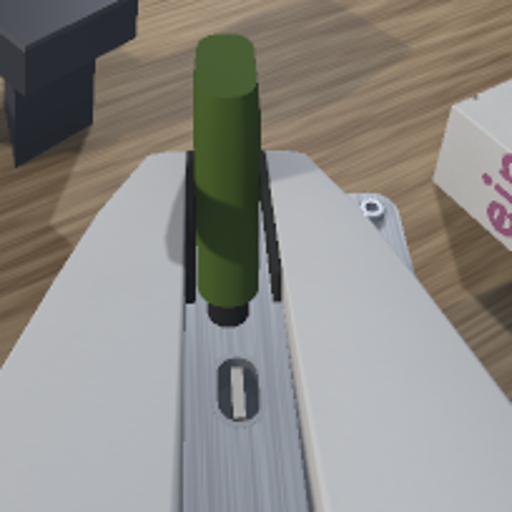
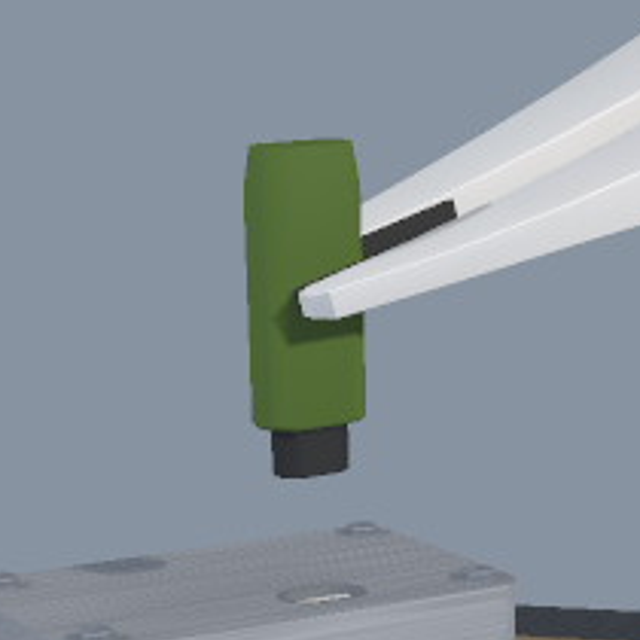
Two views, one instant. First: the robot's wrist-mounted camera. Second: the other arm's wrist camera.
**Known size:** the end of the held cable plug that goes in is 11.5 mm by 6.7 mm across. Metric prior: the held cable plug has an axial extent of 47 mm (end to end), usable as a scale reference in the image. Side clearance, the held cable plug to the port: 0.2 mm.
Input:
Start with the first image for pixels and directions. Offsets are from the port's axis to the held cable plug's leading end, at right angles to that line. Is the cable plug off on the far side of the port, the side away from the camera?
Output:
Yes
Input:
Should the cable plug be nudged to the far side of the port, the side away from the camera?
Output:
No
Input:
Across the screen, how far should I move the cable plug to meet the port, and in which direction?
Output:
2 mm to the right
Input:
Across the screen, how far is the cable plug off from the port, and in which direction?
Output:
2 mm to the left
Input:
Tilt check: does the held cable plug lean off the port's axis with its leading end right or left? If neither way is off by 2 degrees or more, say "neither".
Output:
neither
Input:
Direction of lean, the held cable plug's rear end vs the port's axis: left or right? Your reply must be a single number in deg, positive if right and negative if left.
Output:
-1
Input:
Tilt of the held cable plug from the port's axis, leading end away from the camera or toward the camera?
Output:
toward
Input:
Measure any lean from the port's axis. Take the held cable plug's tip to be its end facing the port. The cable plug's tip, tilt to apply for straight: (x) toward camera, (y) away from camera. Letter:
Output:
y
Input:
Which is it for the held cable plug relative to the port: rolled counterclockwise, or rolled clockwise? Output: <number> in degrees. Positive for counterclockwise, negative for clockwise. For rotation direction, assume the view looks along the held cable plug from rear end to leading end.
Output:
-1
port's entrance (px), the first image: [238, 388]
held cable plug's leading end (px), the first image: [227, 299]
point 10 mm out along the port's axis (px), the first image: [239, 350]
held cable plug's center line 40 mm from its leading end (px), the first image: [226, 102]
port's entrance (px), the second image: [322, 593]
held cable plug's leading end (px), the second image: [311, 471]
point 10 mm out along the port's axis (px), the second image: [321, 527]
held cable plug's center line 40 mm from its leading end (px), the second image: [302, 192]
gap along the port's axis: 19 mm
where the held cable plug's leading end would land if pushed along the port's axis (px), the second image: [312, 599]
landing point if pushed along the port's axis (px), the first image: [226, 374]
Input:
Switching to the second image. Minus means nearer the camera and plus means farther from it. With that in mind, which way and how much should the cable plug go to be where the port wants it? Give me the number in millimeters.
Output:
+3 mm
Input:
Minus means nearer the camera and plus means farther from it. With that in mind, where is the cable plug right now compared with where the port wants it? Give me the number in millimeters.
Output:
-3 mm
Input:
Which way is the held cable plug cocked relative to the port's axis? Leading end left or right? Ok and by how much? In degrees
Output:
right, 1 degree
